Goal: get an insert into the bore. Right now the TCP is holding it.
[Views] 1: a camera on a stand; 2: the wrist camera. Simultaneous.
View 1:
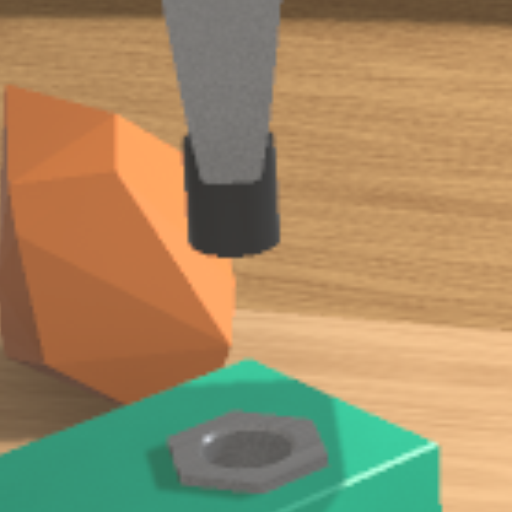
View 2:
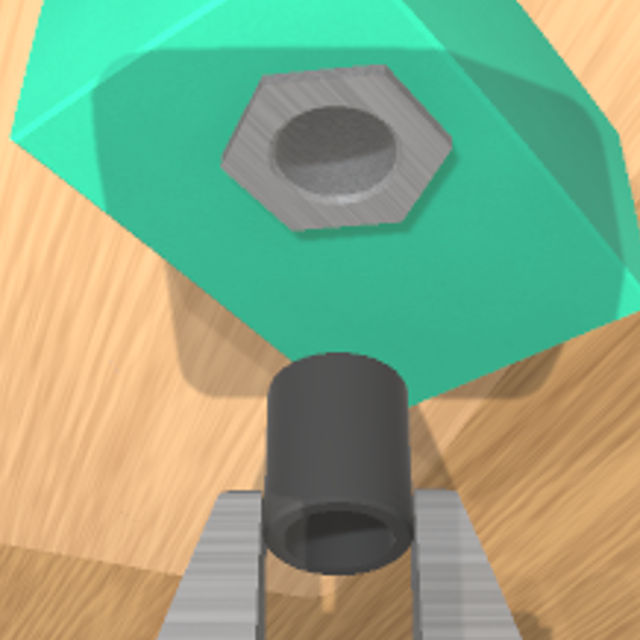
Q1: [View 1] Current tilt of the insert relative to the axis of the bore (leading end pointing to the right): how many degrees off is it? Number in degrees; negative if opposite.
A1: 0.0
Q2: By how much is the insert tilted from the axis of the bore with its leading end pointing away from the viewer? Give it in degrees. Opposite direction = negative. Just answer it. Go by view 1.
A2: 0.0
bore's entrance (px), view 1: [247, 446]
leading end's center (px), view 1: [234, 240]
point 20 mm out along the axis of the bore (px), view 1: [241, 345]
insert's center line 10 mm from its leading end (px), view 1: [231, 186]
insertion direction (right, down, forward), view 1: [-0.01, 0.90, 0.45]
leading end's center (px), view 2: [337, 396]
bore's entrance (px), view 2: [335, 156]
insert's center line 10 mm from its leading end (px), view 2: [338, 469]
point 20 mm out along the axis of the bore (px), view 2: [336, 265]
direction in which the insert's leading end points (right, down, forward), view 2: [0.01, -0.88, 0.48]
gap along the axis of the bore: 40.2 mm
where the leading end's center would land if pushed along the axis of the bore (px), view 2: [335, 156]
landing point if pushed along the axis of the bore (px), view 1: [247, 446]
